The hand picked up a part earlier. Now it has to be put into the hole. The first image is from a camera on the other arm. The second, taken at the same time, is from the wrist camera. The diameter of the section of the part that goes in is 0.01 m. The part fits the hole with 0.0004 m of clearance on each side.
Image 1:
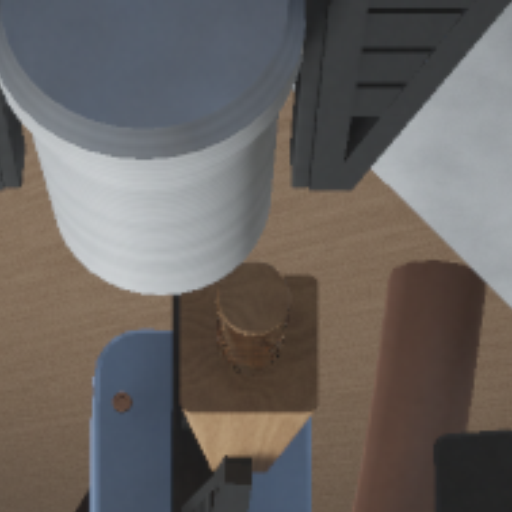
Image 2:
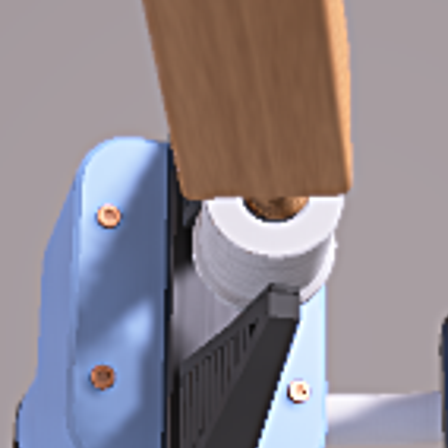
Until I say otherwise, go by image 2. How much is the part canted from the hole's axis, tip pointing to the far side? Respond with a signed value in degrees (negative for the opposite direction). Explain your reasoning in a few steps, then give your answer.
Tip at (277, 187)
30 mm back along its center line: (260, 85)
If it were straight, that would be at (296, 84)
The difference has a component of 6.6 px to the near side
At about 7.82 px/mm, that's 6.6 / 7.82 = 0.8 mm
Its tail end leans asin(0.8 / 30) = 2° that way, so its tip points to the far side
=> +2
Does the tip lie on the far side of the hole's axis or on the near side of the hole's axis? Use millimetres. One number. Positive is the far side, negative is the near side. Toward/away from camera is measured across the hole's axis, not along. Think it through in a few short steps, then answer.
Image 2: tip at (277, 187), hole at (273, 190)
Image 1: tip at (253, 297), hole at (162, 194)
Let g be the gap along the axis, d the offset away from image 2's camera, and s the offset to the right in image 2
s ≈ 0.5 mm
In image 2 it looks 0.6 mm out along the axis: 0.4 g + 0.92 d = 0.6
In image 1 it looks 13.2 mm out along the axis: 0.52 g + 0.07 d + 0.85 s = 13.2
Solving: g = 26.0 mm, d = -10.7 mm
=> -10.7
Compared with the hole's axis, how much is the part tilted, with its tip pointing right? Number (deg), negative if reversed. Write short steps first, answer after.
Tip at (277, 187)
30 mm back along its center line: (260, 85)
If it were straight, that would be at (296, 84)
The difference has a component of 35.1 px left
At about 8.66 px/mm, that's 35.1 / 8.66 = 4.1 mm
Its tail end leans asin(4.1 / 30) = 8° that way, so its tip points right
=> +8
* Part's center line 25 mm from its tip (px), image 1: (248, 350)
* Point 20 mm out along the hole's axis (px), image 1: (170, 284)
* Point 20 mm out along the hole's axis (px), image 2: (283, 136)
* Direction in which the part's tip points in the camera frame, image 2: [0.04, 0.27, 0.96]
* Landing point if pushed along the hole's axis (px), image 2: (265, 252)
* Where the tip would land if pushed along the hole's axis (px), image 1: (262, 183)
